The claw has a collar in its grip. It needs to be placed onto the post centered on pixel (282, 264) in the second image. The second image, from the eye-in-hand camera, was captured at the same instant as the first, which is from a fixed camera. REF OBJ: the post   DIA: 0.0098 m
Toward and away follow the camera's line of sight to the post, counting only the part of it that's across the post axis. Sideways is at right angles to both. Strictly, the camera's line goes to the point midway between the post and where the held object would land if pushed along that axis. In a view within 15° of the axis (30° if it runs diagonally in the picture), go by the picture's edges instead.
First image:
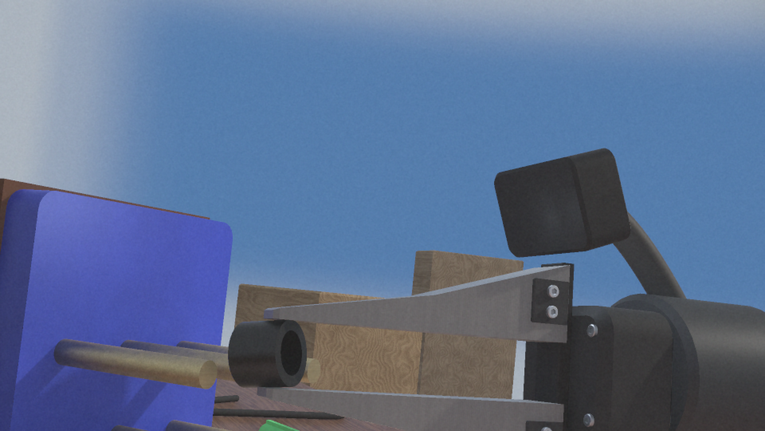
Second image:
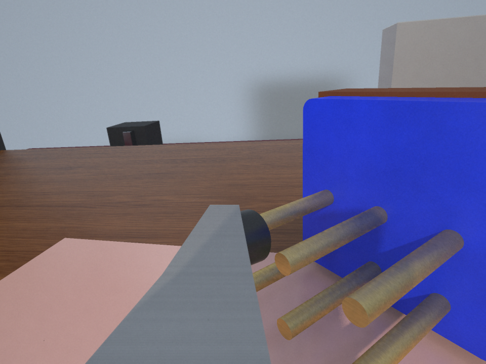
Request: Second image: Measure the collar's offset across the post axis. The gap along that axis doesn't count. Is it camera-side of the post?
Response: No.
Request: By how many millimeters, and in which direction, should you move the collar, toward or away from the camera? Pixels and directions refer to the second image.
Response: 9 mm toward the camera
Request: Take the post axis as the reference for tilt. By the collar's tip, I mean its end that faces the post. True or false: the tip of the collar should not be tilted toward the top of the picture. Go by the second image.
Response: False
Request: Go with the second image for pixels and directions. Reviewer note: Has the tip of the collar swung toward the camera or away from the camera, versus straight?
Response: The tip has swung 9° away from the camera.
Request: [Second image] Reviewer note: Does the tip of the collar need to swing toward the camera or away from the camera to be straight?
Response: The tip needs to swing 9° toward the camera.
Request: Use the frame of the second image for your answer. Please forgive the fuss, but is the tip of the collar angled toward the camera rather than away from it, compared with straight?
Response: No
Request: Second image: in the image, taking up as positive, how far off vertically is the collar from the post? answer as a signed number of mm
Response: +16 mm
